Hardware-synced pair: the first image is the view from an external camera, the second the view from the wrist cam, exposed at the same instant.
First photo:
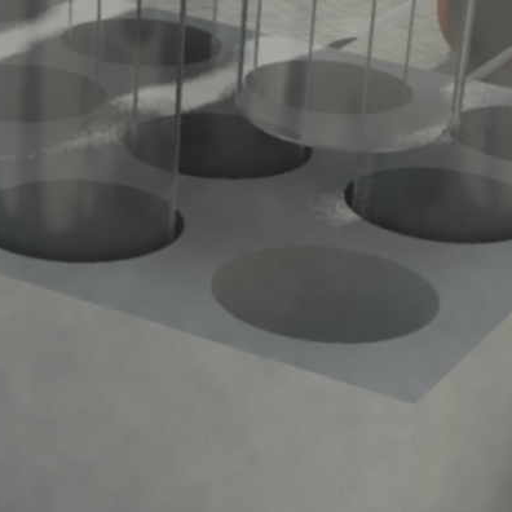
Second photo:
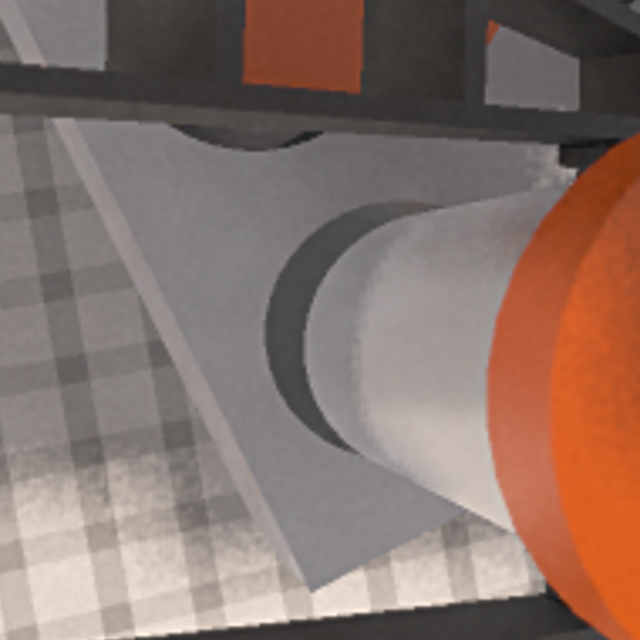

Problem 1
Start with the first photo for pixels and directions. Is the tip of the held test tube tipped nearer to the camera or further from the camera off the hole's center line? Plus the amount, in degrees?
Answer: 0.0°
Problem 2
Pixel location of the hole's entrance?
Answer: (325, 291)
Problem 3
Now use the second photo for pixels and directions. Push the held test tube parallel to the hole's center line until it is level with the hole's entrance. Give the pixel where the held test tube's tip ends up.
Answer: (398, 337)
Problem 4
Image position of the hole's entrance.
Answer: (402, 329)
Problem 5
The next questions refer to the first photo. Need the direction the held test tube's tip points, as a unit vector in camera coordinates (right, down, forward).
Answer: [-0.08, 0.89, 0.45]
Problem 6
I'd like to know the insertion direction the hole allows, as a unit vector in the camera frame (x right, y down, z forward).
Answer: [-0.07, 0.89, 0.45]
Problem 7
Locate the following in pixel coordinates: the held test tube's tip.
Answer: (344, 117)
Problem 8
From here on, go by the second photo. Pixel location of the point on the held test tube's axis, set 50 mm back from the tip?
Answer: (563, 359)
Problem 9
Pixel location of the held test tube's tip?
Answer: (441, 343)
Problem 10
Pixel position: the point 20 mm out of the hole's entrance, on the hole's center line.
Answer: (435, 333)
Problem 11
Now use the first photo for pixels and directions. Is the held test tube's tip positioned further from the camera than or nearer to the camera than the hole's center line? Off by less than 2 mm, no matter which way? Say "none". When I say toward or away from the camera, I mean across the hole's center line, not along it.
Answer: none
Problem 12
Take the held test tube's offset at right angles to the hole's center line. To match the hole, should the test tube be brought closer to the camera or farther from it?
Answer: Farther
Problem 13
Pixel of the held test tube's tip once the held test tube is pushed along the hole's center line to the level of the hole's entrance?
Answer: (327, 294)
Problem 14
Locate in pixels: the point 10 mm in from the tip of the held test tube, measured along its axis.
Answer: (352, 42)
